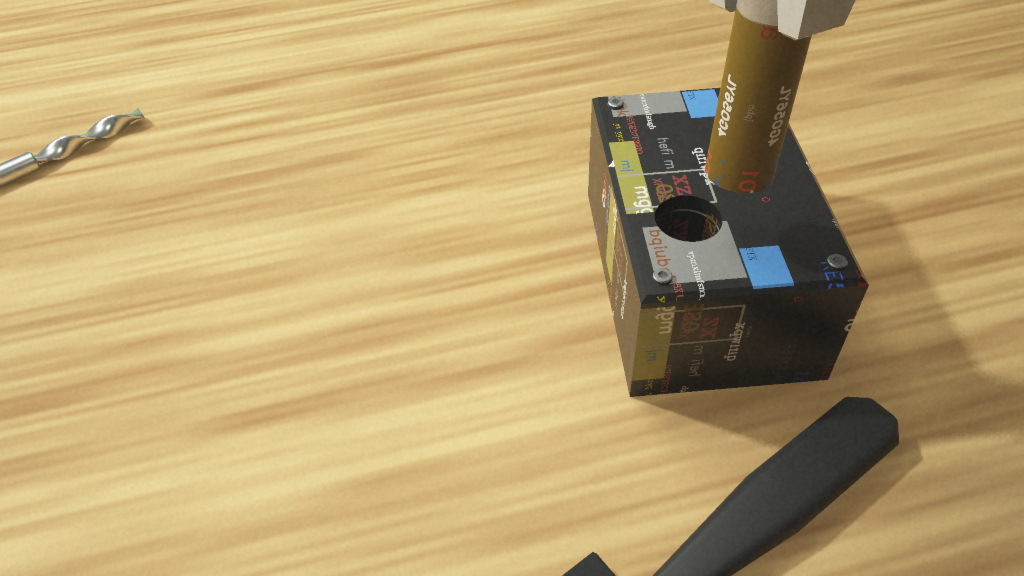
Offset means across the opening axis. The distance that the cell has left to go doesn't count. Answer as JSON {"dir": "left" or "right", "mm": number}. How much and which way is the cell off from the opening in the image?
{"dir": "right", "mm": 8.9}

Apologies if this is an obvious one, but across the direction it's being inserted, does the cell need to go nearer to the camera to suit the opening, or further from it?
further

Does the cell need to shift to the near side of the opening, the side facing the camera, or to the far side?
far

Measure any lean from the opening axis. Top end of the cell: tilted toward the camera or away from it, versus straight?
Away
